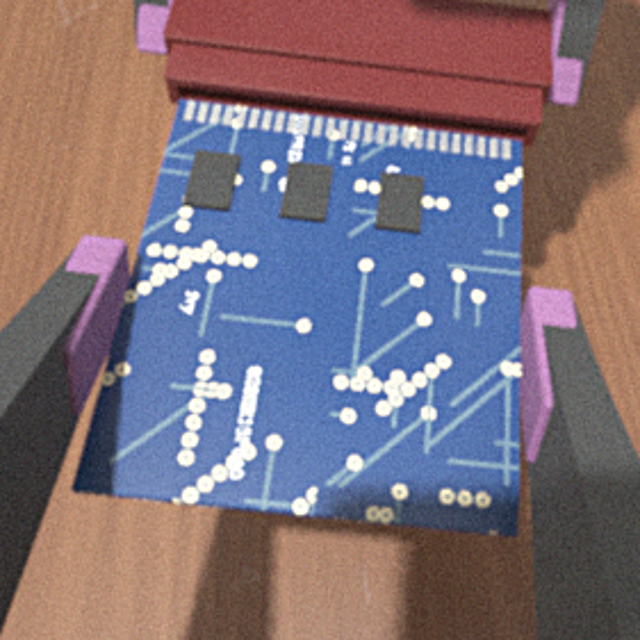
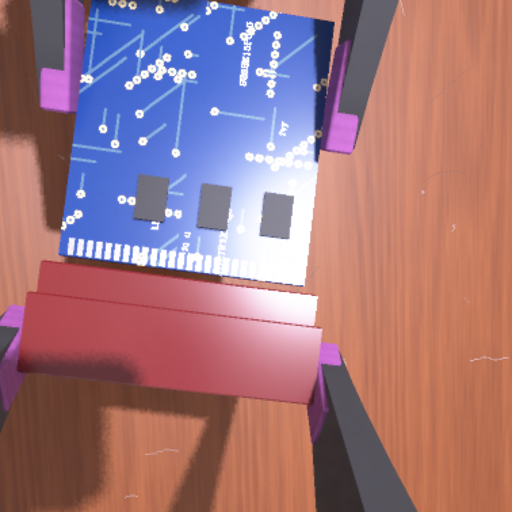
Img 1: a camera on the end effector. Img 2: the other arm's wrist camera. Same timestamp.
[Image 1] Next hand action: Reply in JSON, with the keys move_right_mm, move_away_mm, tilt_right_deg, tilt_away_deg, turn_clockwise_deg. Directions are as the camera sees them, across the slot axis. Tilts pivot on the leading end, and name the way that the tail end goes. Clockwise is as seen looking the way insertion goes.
{"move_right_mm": 0.0, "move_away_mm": 0.0, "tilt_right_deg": 0, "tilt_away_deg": 0, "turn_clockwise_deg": 0}
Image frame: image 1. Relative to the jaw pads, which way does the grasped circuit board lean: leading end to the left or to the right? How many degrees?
0 degrees
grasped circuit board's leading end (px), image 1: (352,122)
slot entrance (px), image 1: (353,113)
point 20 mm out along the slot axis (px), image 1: (338,219)
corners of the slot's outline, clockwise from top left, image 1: (176,85), (528,129), (523,141), (179,98)
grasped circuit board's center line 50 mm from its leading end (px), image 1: (309,428)
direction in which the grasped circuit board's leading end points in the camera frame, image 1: [0.08, -0.85, 0.52]
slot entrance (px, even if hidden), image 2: (182,279)
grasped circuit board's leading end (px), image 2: (183,271)
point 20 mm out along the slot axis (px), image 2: (193,190)
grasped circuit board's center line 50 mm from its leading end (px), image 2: (210,51)
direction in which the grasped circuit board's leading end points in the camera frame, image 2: [-0.12, 0.99, -0.03]
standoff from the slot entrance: 2 mm
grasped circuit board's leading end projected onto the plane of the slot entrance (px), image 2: (182,279)
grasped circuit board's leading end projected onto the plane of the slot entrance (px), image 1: (353,113)
